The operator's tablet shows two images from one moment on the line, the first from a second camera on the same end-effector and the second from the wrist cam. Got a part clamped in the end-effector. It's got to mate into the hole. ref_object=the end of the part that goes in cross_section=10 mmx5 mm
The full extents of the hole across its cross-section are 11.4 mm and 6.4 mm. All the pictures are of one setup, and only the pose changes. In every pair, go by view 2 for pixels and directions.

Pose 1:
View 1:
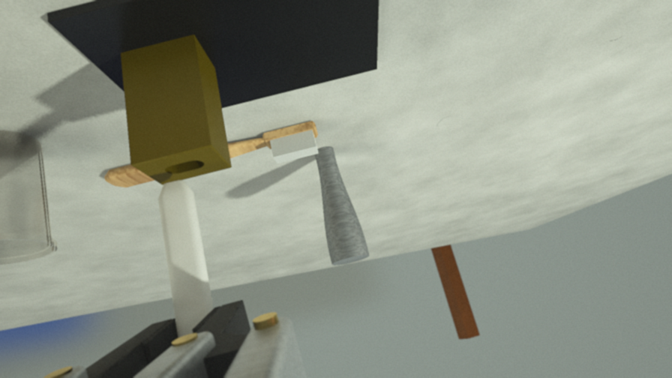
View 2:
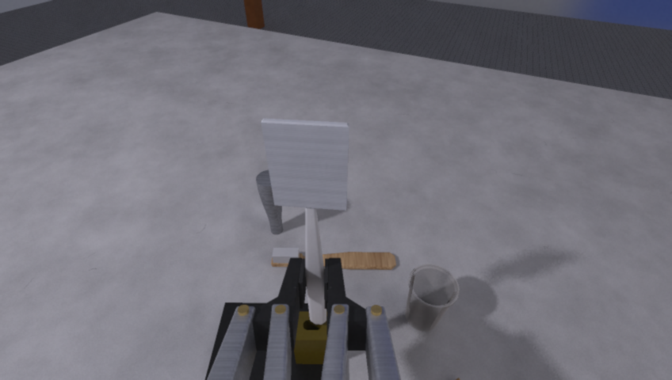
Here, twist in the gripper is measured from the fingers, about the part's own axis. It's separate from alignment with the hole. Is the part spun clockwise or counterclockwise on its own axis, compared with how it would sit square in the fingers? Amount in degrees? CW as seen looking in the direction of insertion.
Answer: 6° clockwise
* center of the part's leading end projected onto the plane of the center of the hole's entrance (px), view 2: (318, 325)

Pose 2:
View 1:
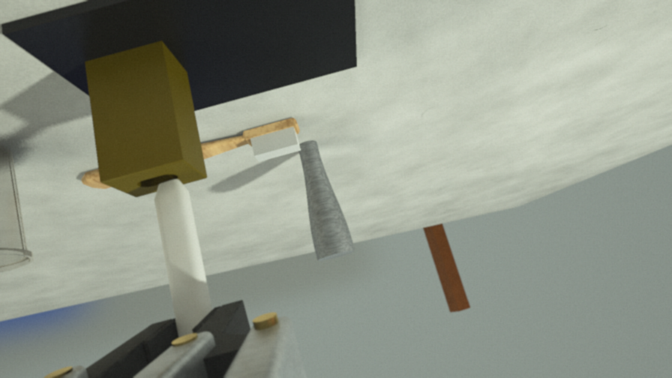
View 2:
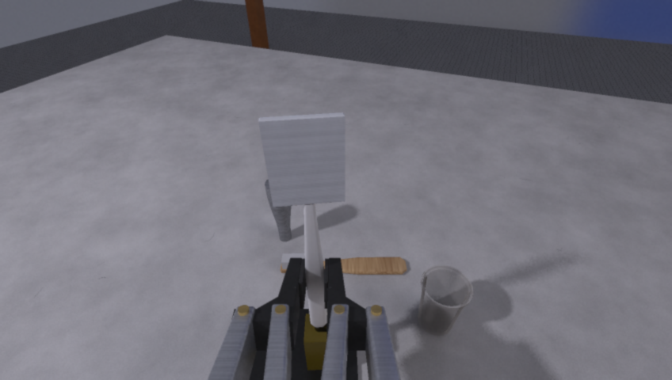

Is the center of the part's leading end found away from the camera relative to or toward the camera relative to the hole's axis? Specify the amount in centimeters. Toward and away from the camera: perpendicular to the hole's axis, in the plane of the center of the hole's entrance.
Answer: 0.11 cm away

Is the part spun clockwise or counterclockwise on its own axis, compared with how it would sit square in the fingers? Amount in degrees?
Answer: 6° counterclockwise
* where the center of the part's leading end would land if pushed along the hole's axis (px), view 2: (319, 325)
